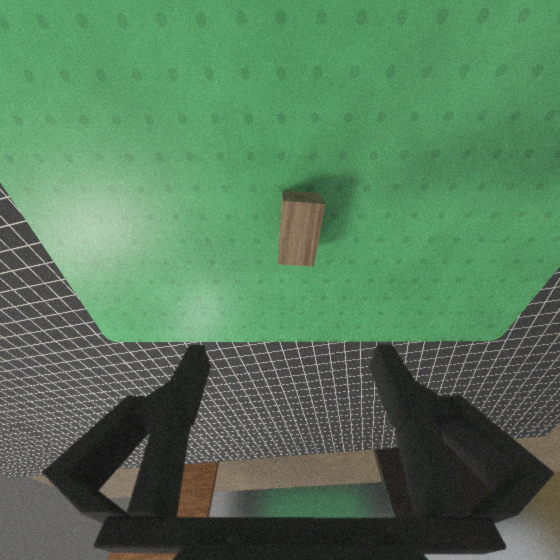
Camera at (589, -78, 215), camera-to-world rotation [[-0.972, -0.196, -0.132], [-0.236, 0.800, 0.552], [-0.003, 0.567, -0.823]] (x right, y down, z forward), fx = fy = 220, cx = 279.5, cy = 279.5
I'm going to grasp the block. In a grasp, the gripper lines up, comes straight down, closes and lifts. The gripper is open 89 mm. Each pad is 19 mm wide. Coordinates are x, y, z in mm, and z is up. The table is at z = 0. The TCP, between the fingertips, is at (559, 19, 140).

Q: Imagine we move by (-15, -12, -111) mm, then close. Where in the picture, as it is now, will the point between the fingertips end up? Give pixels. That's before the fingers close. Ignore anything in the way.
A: (304, 249)

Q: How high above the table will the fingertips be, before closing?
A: 29 mm

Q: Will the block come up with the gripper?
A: Yes
